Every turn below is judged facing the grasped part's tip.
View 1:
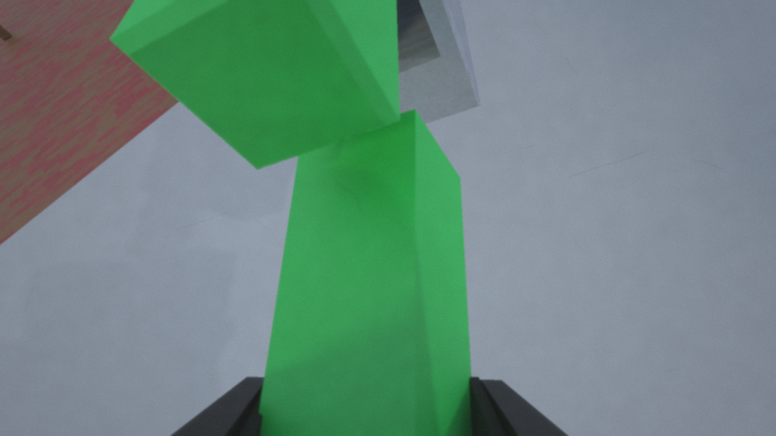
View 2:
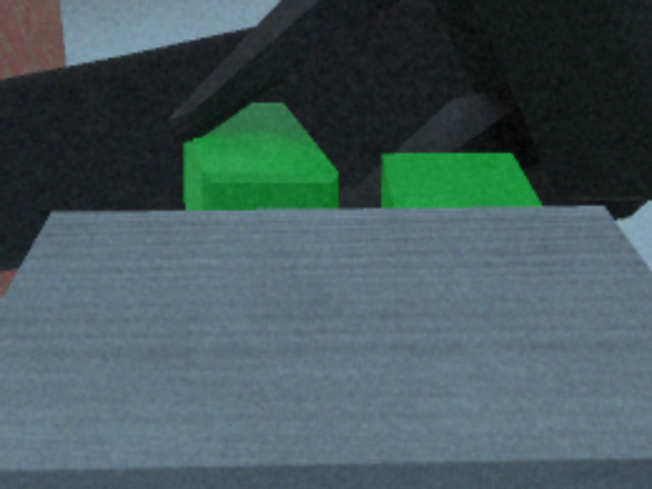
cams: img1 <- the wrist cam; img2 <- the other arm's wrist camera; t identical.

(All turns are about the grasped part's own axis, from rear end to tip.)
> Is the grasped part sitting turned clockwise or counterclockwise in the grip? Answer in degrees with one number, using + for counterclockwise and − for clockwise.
-29
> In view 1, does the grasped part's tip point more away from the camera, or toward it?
Away
